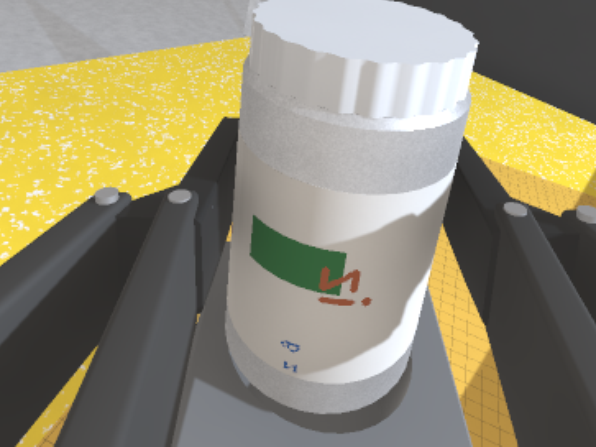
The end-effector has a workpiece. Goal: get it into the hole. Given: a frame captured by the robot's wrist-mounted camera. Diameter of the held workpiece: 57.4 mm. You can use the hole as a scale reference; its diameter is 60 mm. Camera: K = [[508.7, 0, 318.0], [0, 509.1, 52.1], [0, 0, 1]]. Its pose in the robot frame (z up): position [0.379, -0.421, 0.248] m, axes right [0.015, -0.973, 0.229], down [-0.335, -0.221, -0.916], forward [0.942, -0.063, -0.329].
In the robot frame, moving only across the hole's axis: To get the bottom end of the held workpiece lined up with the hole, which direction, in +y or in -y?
-y
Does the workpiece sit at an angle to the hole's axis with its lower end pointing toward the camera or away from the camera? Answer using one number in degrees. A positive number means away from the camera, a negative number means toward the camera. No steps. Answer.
+2
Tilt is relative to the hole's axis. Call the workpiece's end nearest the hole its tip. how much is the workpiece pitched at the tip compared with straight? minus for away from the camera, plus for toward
-2°
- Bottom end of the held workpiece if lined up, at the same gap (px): (324, 321)
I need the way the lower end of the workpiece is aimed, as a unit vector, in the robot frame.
[0.01, -0.12, -0.99]
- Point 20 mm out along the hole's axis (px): (335, 286)
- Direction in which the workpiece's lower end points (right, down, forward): [-0.11, 0.93, 0.35]
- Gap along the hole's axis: 5.4 mm
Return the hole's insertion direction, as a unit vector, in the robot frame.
[0.00, 0.00, -1.00]
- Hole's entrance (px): (320, 334)
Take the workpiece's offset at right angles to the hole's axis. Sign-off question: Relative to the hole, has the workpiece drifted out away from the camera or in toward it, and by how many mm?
In toward the camera, 2.1 mm
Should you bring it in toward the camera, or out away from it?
Out away from it
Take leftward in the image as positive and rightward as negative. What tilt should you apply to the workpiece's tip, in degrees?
6°
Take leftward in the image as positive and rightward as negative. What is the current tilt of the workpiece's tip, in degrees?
-6°
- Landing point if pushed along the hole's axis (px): (314, 337)
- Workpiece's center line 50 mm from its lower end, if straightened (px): (358, 192)
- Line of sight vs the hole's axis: 43 degrees
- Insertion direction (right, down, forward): [-0.23, 0.92, 0.33]
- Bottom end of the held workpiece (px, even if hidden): (318, 324)
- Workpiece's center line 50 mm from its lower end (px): (338, 191)
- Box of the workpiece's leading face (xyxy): [231, 261, 403, 411]
